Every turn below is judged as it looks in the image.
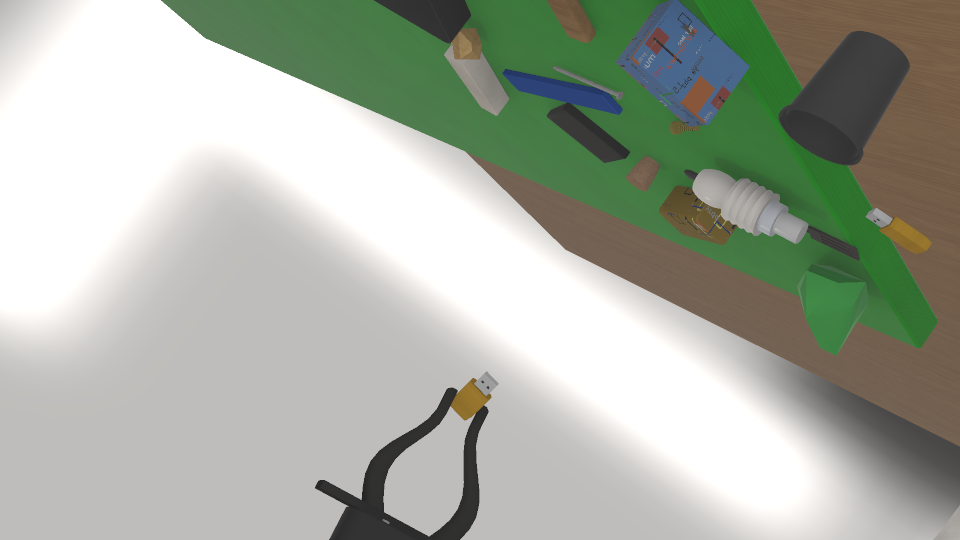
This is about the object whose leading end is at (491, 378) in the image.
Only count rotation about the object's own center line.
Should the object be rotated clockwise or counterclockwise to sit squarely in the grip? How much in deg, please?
22° counterclockwise
